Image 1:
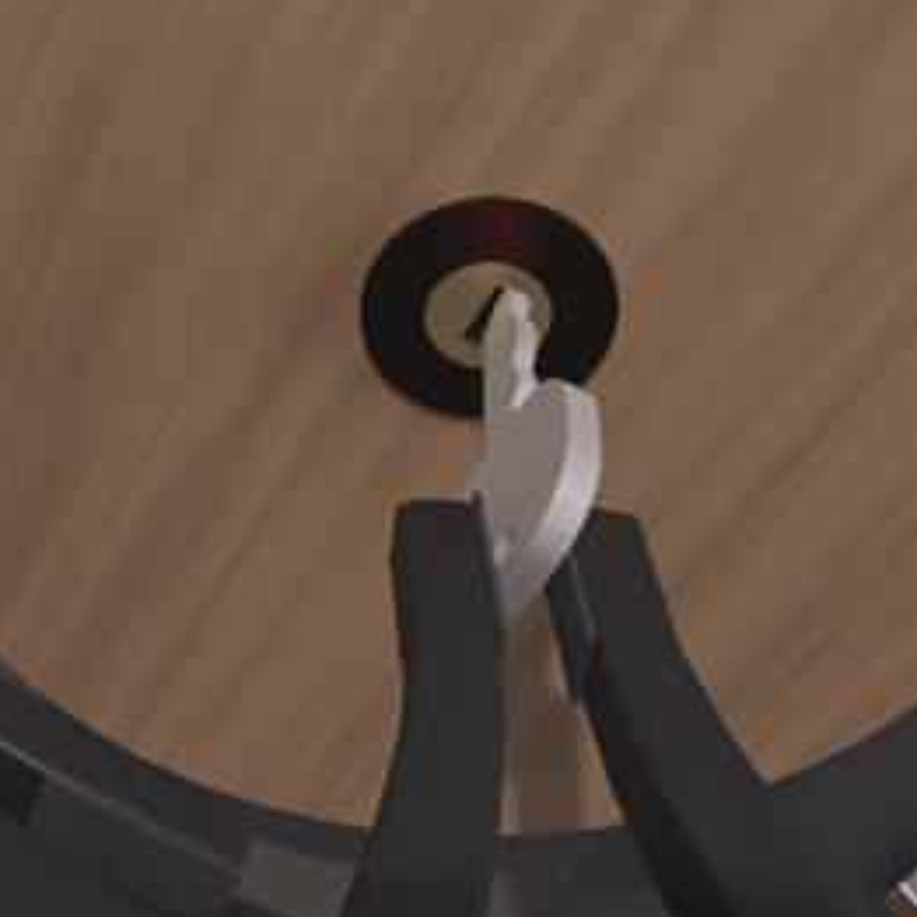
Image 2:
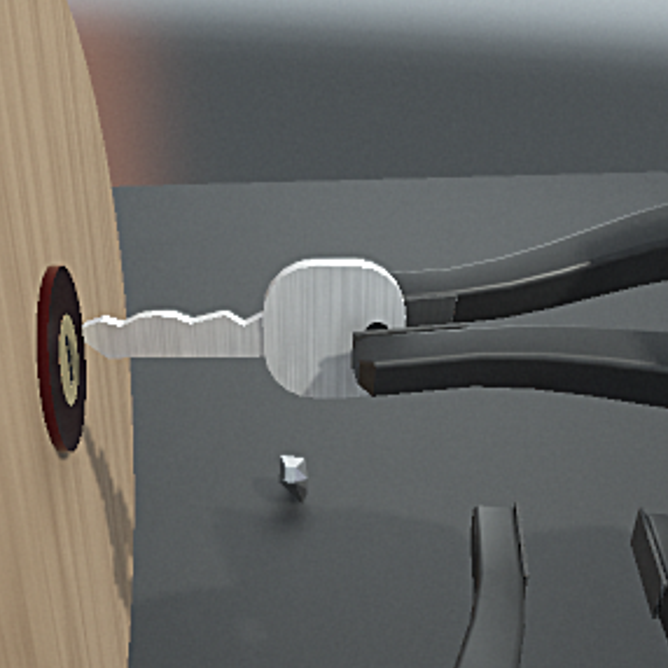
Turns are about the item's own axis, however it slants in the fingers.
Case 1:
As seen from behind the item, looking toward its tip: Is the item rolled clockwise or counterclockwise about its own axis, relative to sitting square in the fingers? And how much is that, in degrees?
21° clockwise
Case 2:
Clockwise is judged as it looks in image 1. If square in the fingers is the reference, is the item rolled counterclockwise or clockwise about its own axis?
clockwise
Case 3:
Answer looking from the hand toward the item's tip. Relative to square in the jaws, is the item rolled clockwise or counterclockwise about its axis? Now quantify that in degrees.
21° clockwise
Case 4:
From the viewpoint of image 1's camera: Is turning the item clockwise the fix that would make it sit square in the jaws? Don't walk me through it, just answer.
no
